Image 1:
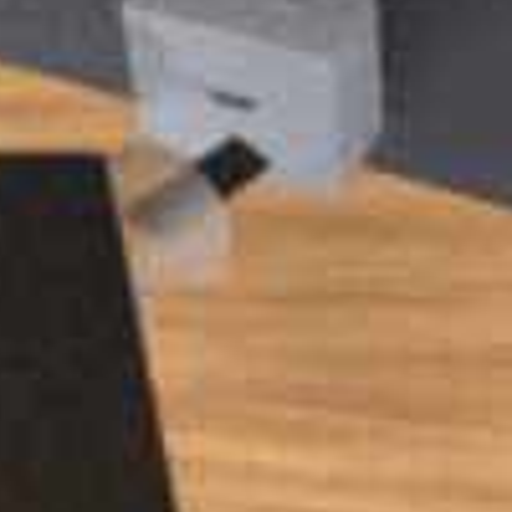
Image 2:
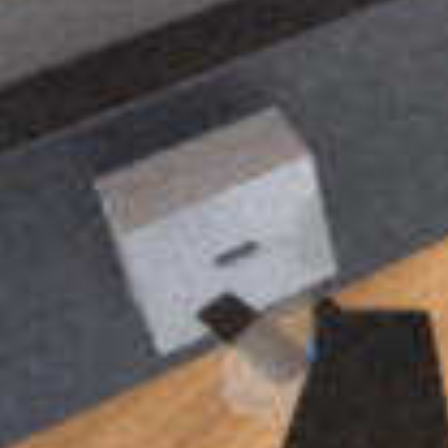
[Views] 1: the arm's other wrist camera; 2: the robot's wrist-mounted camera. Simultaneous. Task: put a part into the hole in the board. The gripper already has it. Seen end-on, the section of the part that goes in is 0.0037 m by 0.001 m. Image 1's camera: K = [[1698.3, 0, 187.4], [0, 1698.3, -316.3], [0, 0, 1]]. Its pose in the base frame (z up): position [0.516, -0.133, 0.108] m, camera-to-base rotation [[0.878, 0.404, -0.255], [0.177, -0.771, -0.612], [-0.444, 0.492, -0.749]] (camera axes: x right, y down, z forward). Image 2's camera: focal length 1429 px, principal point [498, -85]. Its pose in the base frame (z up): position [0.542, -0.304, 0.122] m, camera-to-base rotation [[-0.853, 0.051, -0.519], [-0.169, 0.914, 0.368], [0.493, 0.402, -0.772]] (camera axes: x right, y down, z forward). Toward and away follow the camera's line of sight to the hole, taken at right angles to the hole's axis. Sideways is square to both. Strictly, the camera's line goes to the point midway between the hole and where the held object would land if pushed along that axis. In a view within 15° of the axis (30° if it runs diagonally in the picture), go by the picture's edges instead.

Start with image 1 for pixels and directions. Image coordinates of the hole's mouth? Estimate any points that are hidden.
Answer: [231, 102]
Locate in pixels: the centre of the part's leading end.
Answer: [252, 151]
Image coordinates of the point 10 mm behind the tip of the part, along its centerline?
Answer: [145, 226]
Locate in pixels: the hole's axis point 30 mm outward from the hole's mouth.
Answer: [13, 449]
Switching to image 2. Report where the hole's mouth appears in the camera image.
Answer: [236, 255]
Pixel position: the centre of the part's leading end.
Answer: [213, 304]
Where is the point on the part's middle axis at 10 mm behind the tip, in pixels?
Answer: [297, 370]
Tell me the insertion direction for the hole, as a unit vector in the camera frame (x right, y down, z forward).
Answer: [-0.49, -0.40, 0.77]
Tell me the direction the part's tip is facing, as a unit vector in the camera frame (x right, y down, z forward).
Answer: [-0.76, -0.36, 0.54]
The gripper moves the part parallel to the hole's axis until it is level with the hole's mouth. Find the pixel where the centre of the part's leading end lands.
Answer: [197, 275]
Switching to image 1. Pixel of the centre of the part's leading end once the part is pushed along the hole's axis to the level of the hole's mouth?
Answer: [275, 112]
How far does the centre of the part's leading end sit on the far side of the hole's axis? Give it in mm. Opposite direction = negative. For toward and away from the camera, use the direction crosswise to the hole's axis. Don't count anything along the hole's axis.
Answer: -1.8
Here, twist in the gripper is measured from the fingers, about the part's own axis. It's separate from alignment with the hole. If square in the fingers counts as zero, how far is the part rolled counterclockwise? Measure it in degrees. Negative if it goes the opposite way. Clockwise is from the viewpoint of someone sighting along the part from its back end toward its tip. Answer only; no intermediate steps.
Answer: 0
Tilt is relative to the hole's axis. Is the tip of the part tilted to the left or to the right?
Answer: The tip is tilted to the right.
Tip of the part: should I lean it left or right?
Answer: Left.
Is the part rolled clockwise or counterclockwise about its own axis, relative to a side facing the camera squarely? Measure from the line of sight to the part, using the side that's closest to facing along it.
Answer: counterclockwise
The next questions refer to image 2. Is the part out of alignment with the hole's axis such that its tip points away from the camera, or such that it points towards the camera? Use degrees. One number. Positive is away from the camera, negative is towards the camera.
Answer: -10
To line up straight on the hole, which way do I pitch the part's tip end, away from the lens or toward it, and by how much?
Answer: Away from the lens, 10°
